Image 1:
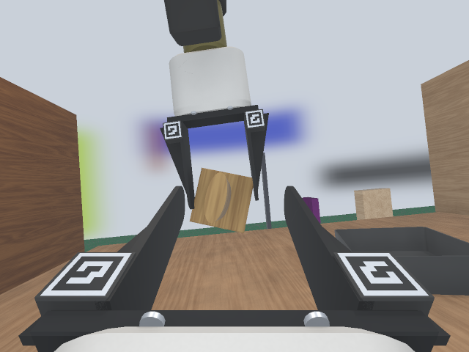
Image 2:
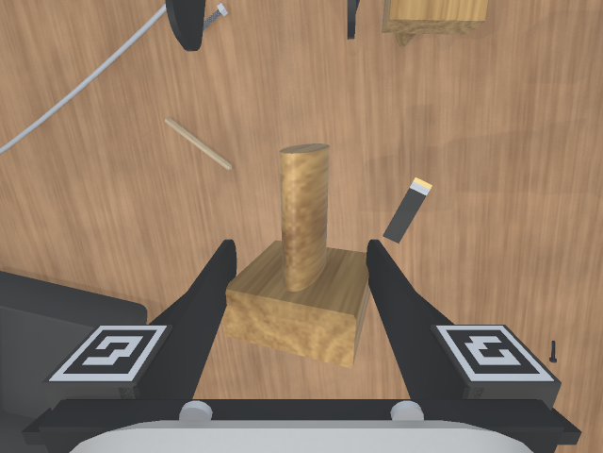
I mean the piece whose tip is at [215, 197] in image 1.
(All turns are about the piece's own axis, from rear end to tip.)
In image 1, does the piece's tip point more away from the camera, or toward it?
Toward

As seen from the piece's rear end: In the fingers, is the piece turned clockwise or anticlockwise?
Anticlockwise
